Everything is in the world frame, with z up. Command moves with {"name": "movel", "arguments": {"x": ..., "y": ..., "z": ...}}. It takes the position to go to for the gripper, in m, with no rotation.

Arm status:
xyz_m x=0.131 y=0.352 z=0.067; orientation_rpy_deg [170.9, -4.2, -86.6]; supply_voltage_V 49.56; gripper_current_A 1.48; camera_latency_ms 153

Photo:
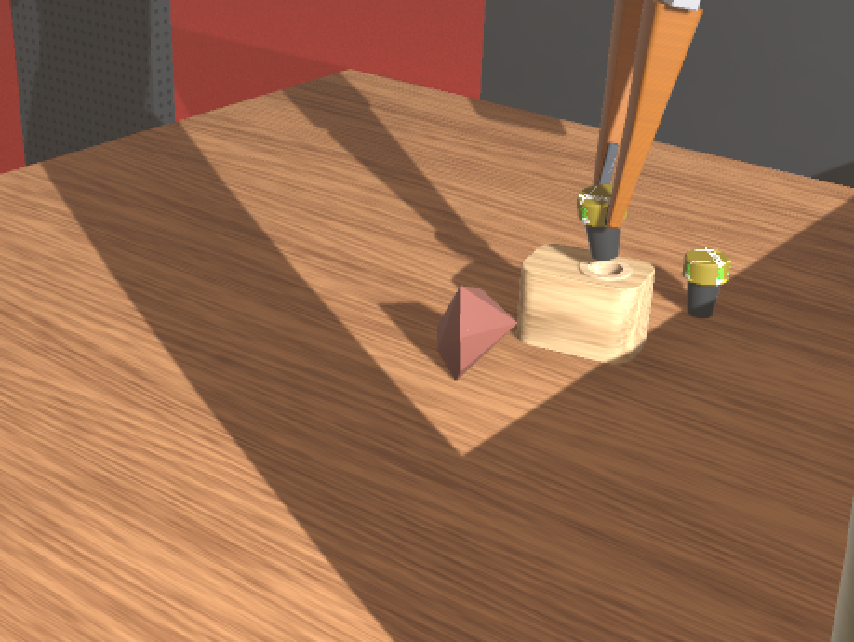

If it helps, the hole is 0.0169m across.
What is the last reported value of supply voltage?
49.56 V
